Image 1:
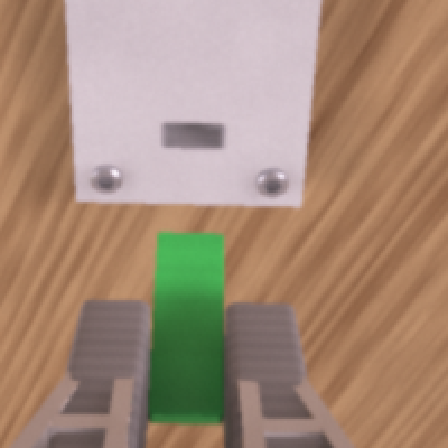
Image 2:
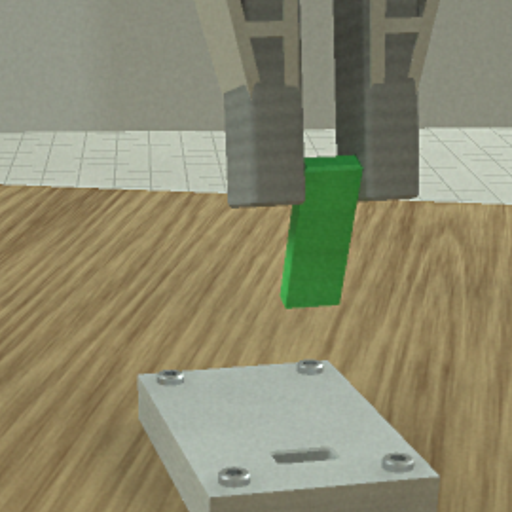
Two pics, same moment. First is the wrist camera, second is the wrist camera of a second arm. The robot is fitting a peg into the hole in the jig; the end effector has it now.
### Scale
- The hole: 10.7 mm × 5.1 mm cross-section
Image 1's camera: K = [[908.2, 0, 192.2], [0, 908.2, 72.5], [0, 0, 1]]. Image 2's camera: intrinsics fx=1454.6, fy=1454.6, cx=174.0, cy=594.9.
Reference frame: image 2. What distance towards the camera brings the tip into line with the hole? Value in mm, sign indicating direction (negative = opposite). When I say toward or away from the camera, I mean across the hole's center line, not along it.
0.6

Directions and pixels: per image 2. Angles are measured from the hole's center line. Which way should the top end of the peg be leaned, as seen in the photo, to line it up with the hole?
Left

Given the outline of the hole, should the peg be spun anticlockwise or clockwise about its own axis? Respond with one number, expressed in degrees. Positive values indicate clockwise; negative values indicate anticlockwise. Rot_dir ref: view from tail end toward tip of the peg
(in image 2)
0

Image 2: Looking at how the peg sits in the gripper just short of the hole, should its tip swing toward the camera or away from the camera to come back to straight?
Its tip should swing 19° toward the camera.

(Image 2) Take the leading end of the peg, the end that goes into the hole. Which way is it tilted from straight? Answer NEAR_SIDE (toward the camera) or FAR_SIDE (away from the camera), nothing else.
FAR_SIDE

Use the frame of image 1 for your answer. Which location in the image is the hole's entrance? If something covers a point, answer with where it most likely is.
(192, 137)

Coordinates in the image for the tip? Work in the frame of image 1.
(190, 238)

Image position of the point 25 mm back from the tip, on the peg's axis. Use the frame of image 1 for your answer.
(185, 413)

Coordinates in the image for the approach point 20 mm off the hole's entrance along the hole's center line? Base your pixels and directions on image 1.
(191, 211)

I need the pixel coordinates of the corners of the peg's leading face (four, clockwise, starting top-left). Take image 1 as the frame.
(159, 231), (221, 232), (221, 244), (159, 243)

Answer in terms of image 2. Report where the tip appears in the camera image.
(309, 302)

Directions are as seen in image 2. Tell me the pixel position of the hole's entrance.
(304, 455)

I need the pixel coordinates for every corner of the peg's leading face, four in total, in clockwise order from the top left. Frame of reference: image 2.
(281, 298), (332, 294), (337, 306), (286, 309)

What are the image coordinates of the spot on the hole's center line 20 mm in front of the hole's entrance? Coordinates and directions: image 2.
(308, 343)

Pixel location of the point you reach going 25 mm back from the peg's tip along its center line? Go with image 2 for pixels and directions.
(330, 165)

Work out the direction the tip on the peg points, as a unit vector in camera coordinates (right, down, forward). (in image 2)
[-0.06, 0.69, 0.72]

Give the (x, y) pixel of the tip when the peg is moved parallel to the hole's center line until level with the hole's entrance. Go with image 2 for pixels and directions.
(303, 453)

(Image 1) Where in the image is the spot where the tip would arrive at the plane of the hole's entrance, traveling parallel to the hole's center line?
(192, 134)
